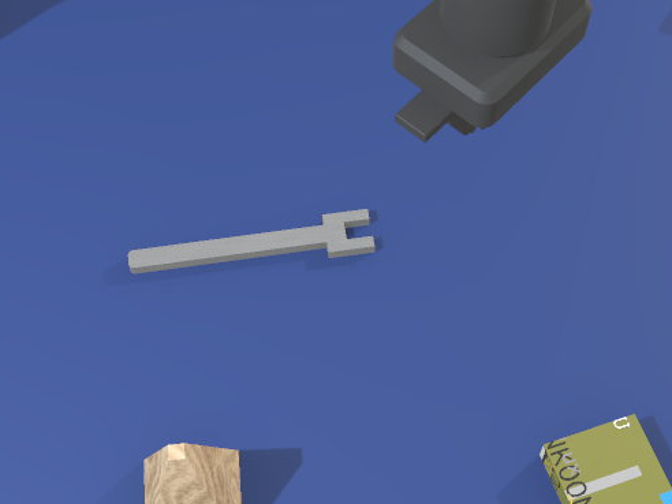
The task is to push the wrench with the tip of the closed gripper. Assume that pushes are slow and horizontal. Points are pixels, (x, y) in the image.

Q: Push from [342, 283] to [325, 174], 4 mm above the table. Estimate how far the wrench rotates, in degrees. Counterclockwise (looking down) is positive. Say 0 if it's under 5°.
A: 42

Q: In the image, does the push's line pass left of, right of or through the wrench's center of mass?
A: Right of it

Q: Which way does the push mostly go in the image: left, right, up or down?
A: up
